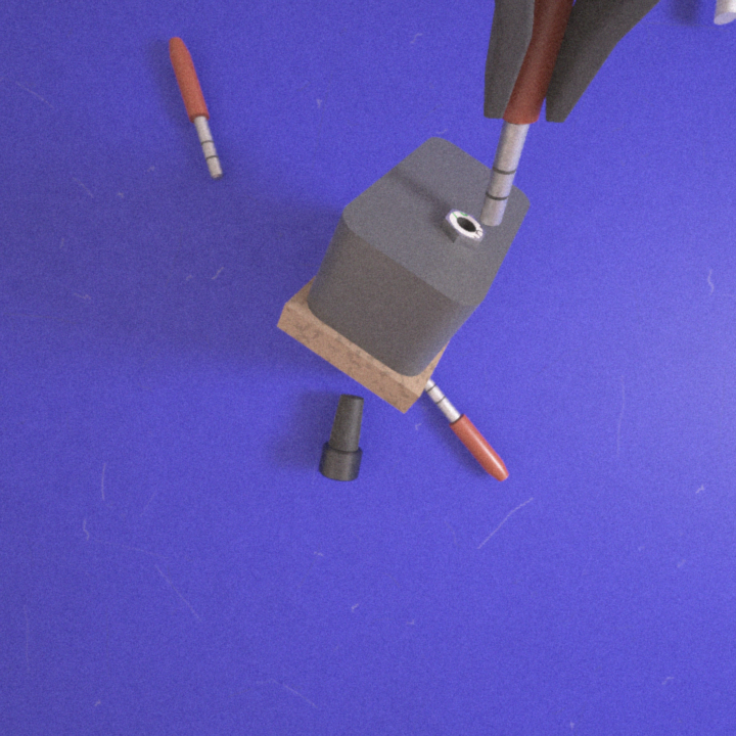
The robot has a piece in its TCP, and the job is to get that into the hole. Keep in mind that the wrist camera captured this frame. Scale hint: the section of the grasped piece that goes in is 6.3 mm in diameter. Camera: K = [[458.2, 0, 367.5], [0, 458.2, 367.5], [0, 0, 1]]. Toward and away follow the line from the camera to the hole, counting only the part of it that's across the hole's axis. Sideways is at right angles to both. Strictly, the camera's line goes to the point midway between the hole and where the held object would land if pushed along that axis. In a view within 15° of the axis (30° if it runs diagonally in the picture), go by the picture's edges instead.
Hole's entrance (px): (466, 224)
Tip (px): (489, 222)
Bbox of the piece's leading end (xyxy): [482, 218, 497, 226]
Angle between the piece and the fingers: 25.7°
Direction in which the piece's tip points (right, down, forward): [-0.03, 0.62, 0.78]
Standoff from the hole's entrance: 0.9 mm
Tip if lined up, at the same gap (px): (468, 222)
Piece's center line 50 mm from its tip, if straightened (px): (623, 37)
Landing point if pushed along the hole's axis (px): (487, 224)

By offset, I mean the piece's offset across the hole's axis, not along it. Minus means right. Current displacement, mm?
-5.1 mm

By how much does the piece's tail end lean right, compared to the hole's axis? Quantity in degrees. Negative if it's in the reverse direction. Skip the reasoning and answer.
-18.9

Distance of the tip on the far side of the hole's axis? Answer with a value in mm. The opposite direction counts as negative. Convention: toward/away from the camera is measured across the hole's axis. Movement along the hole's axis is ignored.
7.4
